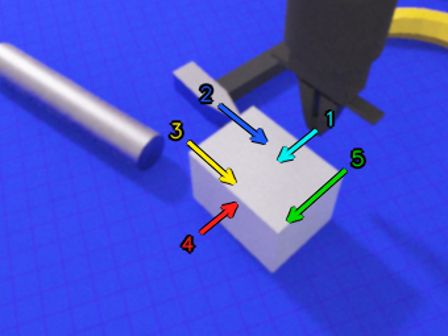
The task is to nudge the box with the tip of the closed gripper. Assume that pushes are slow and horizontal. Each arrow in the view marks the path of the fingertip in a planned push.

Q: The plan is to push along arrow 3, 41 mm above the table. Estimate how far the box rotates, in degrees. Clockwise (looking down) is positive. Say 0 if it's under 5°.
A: -17
